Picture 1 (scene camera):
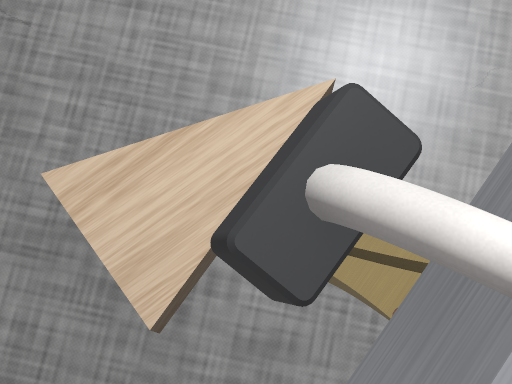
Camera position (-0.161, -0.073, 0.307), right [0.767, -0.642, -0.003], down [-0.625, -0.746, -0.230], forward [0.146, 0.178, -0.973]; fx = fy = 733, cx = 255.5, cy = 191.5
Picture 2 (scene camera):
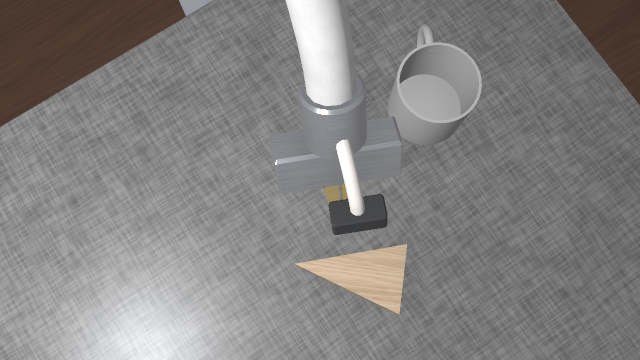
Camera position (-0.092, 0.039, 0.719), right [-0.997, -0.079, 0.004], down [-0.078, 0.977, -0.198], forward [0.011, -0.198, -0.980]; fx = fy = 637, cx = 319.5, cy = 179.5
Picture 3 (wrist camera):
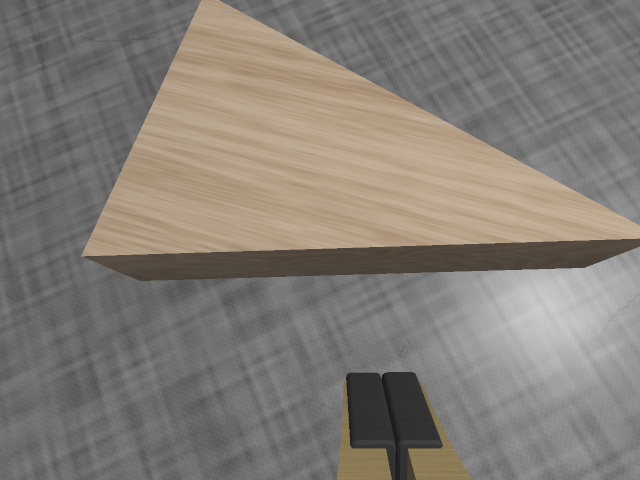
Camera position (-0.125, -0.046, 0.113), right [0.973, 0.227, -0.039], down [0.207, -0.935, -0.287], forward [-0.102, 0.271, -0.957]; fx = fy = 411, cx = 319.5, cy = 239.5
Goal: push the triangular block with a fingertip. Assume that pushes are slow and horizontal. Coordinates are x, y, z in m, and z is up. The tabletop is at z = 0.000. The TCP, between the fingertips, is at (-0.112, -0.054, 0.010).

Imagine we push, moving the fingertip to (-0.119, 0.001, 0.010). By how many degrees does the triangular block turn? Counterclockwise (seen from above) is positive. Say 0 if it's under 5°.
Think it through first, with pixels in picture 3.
The push goes from (380, 409) to (396, 189).
In picture 3, it goes mostly up.
The center of mass is at (307, 175). Projected to the push's height, it's at (308, 181).
The push's line passes right of the center of mass.
Pushing up, right of the center of mass, turns it counterclockwise.
Answer: 27

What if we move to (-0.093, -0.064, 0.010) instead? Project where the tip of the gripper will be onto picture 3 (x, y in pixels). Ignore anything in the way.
(461, 477)

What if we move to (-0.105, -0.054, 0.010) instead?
(413, 415)
